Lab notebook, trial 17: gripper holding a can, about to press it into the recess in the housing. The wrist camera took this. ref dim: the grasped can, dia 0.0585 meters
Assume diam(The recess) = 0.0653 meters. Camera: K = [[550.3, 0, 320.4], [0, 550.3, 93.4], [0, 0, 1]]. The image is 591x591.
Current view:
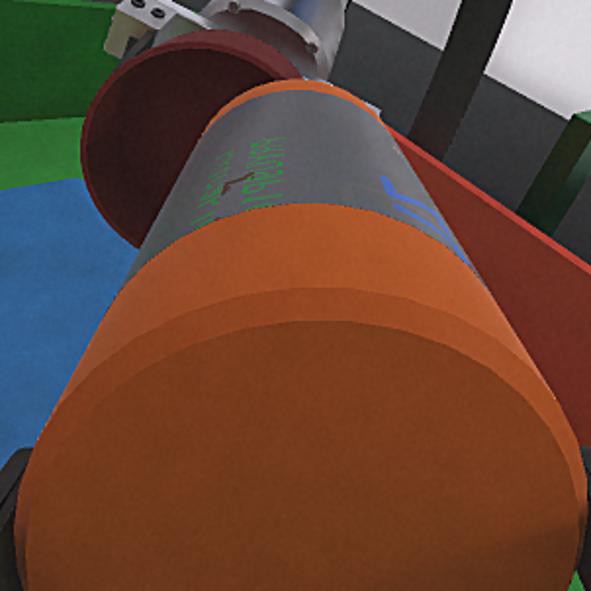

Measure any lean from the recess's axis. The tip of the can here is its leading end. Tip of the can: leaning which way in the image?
Left
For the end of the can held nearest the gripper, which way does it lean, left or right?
right
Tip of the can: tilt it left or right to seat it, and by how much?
Right by 2°
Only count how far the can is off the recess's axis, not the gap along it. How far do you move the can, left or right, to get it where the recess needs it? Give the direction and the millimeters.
27.9 mm left
